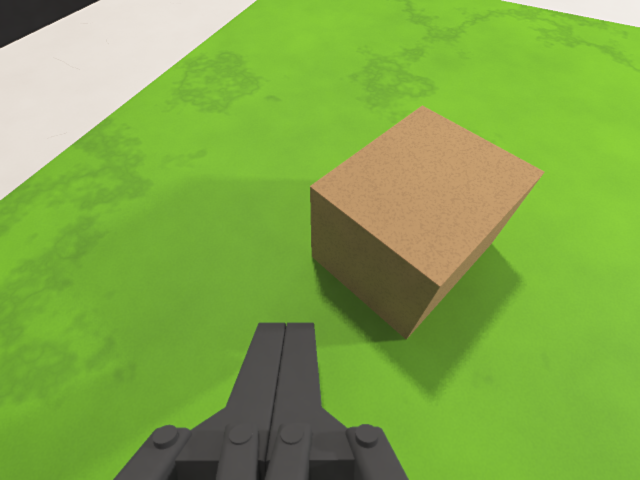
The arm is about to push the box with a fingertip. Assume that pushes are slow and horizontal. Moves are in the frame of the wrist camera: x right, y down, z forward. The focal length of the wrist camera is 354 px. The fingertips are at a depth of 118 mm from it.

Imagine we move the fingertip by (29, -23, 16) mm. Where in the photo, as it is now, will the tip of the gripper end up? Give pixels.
(366, 263)

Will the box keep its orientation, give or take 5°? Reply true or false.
true
